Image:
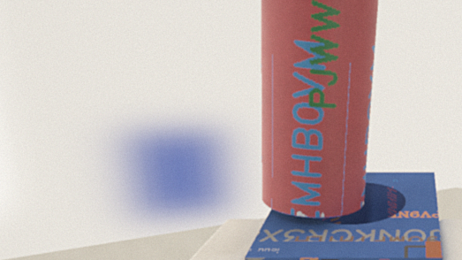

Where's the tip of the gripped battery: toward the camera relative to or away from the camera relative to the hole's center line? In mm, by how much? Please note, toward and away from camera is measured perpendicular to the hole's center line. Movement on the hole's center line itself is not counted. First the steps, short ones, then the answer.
Tip at (313, 201), hole at (355, 201)
Gap along the axis ≈ 1.7 mm
Pushed straight in, it lands at (314, 209)
Its miss has a component of 5.1 px toward the camera
Scale that way ≈ 2.23 px/mm
Offset = 5.1 / 2.23 = 2.3 mm
Answer: toward, 2.3 mm
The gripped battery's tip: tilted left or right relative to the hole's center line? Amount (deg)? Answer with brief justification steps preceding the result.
Tip at (313, 201)
30 mm back along its center line: (319, 25)
If it were straight, that would be at (296, 25)
The difference has a component of 22.9 px right
At about 6.39 px/mm, that's 22.9 / 6.39 = 3.6 mm
Its tail end leans asin(3.6 / 30) = 7° that way, so its tip points left
Answer: left, 7°
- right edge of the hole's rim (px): (405, 198)
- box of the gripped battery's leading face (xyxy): [262, 185, 363, 219]
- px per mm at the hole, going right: 5.3
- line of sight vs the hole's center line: 66°
